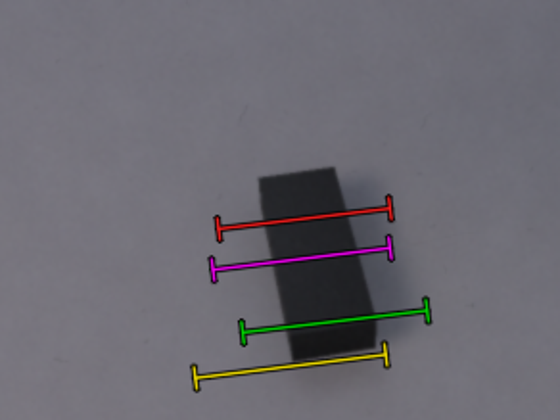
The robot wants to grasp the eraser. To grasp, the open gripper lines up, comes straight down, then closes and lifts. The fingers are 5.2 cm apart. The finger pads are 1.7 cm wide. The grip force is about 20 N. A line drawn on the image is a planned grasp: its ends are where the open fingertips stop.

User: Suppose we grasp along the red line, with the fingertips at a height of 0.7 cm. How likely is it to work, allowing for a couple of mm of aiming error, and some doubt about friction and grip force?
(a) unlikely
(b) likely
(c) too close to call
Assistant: b
